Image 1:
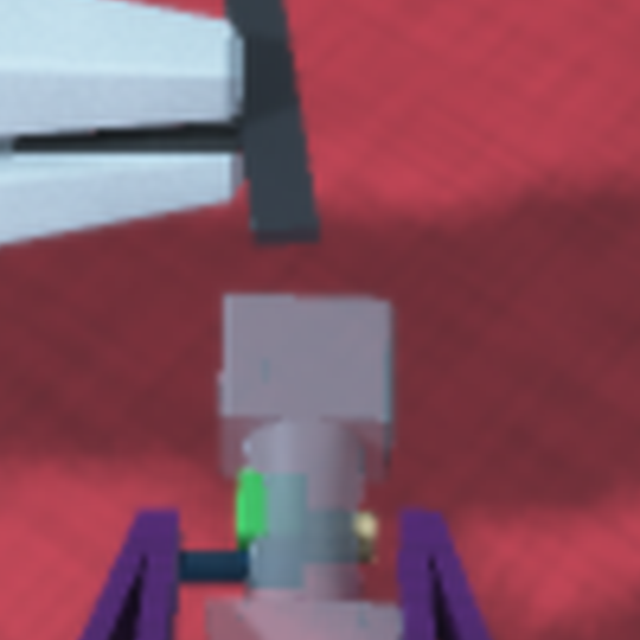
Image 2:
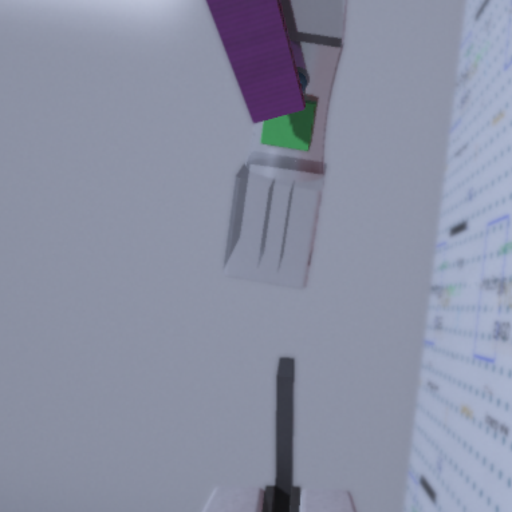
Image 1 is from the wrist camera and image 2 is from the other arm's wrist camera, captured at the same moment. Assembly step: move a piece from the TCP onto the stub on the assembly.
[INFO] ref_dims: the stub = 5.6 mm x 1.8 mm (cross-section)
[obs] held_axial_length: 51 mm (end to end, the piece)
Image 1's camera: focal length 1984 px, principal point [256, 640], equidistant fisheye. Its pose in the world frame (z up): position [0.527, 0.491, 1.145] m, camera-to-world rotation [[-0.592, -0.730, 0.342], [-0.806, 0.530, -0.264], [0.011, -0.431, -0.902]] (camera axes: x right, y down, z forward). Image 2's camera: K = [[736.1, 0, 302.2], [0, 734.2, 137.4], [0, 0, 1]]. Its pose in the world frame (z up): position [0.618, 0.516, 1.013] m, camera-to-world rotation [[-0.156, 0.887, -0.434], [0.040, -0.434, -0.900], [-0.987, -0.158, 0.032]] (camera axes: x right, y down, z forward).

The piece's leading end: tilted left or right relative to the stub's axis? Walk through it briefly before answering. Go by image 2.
Leading end at [270, 262]
20 mm back along its center line: [296, 91]
If it were straight, that would be at [272, 87]
The difference has a component of 23.7 px right
At about 9.08 px/mm, that's 23.7 / 9.08 = 2.6 mm
Its rear end leans asin(2.6 / 20) = 7° that way, so its leading end points left
Final answer: Left
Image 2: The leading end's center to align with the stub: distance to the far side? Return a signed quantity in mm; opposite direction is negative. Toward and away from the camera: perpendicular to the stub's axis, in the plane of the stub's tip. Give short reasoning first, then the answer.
Image 2: leading end at [270, 262], stub at [285, 366]
Image 1: leading end at [306, 328], stub at [286, 237]
Let g be the gap along the axis, d the offset away from image 2's camera, and s the offset to the right in image 2
s ≈ -1.9 mm
In image 2 it looks 11.4 mm out along the axis: 0.92 g + 0.39 d = 11.4
In image 1 it looks 0.6 mm across the axis (right is positive): 1.0 d - 0.03 s = 0.6
Solving: g = 12.2 mm, d = 0.5 mm
Final answer: -0.5
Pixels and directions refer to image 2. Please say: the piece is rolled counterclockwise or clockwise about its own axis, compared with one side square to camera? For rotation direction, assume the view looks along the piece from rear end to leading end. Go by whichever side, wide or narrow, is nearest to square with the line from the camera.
Clockwise
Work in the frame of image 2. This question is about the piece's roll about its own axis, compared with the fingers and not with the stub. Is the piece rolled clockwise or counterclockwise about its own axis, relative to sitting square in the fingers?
Clockwise
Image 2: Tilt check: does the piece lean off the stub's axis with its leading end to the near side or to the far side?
Far side
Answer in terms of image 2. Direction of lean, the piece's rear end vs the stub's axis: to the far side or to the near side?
Near side
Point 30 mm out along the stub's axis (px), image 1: [325, 525]
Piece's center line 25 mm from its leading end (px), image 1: [302, 615]
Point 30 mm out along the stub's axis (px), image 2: [288, 106]
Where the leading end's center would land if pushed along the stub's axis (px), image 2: [269, 364]
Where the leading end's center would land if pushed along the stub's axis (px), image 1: [291, 220]
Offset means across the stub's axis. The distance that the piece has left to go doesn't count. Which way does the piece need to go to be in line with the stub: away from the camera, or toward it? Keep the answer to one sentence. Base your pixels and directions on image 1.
It needs to go away from the camera.
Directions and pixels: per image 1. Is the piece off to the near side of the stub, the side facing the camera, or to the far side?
near
